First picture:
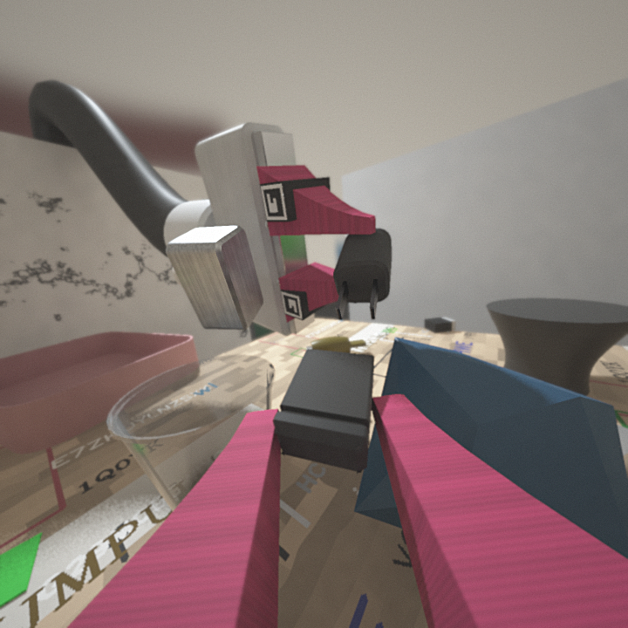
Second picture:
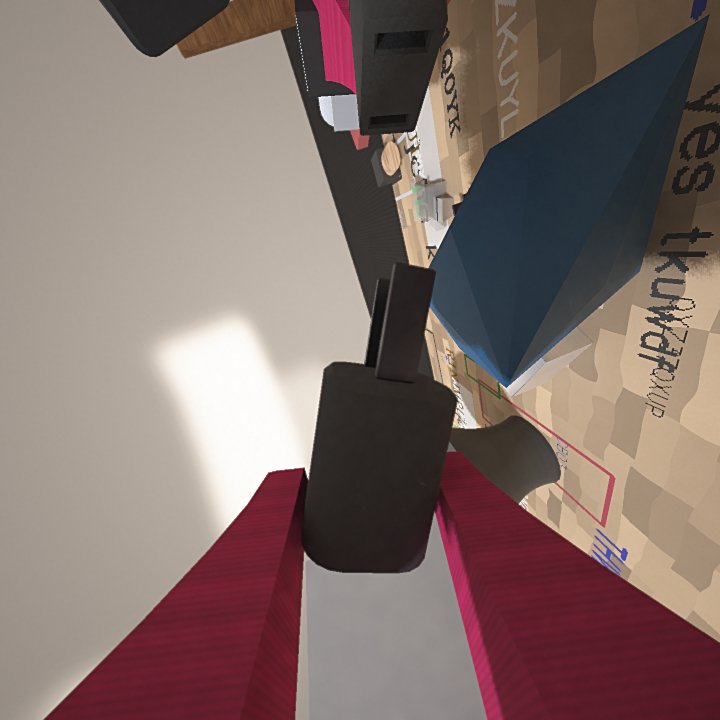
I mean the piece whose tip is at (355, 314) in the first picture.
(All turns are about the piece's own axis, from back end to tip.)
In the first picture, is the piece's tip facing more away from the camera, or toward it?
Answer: toward
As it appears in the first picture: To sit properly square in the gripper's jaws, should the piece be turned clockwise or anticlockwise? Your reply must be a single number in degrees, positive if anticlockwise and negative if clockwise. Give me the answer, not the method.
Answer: -5
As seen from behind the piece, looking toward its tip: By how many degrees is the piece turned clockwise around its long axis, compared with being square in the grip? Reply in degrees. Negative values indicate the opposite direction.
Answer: 5
